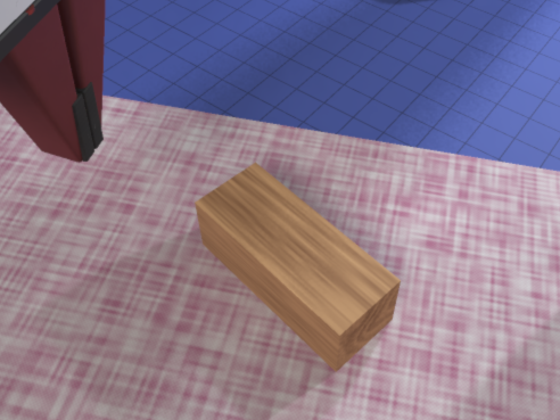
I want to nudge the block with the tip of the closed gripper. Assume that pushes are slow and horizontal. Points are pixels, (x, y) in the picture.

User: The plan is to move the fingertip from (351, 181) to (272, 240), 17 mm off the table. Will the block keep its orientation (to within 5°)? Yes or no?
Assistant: No
